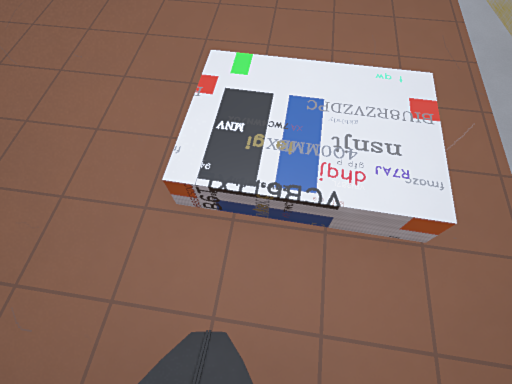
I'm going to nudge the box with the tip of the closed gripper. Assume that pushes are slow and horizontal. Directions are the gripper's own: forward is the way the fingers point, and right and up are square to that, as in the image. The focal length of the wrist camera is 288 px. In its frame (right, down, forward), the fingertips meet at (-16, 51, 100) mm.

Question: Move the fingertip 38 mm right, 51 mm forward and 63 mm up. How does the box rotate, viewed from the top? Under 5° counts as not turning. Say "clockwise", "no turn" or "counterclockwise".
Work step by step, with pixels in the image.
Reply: The push goes from (209, 338) to (301, 147).
In the image, it goes mostly up.
The center of mass is at (307, 136).
The push's line passes through the center of mass.
Pushing up, through the center of mass, slides it with almost no turn.
Answer: no turn
